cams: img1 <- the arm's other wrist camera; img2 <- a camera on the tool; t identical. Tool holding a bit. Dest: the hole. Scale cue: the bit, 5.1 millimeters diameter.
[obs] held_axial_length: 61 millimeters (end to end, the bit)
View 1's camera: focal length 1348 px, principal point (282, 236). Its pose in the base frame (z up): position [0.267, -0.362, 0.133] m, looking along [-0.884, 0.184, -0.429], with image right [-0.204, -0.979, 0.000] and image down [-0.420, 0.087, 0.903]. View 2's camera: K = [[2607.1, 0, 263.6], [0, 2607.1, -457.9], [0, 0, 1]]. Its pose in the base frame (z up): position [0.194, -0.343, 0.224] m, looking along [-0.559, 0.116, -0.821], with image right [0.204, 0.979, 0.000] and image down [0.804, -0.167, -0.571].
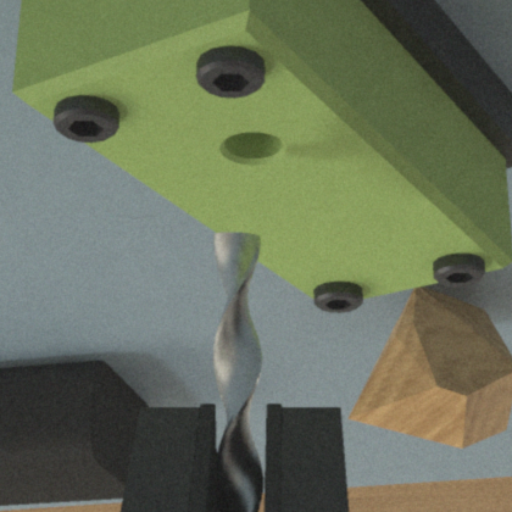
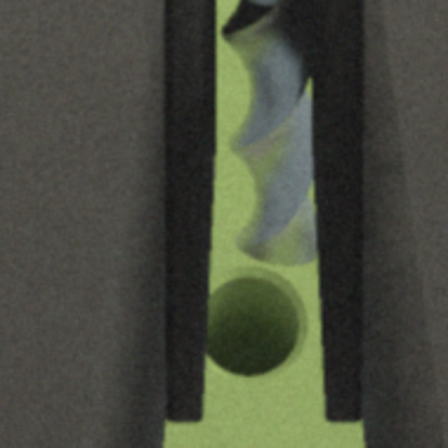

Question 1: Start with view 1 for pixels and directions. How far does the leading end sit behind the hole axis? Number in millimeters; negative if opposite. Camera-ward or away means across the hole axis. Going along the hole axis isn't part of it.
1.5
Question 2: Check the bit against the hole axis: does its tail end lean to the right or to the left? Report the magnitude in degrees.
right, 1°
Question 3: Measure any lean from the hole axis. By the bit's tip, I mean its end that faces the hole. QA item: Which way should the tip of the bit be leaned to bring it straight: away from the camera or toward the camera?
The tip should be leaned 4° away from the camera.
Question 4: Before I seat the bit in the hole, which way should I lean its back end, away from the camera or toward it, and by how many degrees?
Toward the camera, by 4 degrees.
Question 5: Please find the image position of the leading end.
(236, 236)
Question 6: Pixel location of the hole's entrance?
(253, 149)
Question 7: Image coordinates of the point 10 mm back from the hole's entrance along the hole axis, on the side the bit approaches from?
(252, 231)
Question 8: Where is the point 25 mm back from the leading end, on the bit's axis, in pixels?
(238, 468)
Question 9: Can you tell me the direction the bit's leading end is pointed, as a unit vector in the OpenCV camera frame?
[-0.02, -0.93, 0.36]
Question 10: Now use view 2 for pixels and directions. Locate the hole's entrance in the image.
(248, 323)
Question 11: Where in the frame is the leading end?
(276, 246)
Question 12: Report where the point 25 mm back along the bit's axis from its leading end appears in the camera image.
(269, 45)
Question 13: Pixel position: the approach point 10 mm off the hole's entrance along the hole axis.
(247, 269)
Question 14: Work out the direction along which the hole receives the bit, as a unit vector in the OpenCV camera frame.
[0.00, 0.57, 0.82]
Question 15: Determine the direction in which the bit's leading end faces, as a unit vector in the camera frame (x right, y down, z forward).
[0.02, 0.63, 0.78]
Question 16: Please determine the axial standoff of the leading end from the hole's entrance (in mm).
9.8 mm
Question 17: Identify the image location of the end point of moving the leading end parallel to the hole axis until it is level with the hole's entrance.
(275, 301)
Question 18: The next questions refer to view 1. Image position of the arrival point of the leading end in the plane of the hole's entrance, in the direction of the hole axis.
(238, 155)
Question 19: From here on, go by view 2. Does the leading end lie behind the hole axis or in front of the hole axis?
behind
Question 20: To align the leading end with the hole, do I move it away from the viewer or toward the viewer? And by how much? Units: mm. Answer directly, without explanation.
toward, 1.4 mm
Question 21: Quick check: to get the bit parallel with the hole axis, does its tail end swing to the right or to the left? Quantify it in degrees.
right, 1°
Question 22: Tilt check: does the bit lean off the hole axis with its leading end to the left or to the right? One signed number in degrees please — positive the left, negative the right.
-1
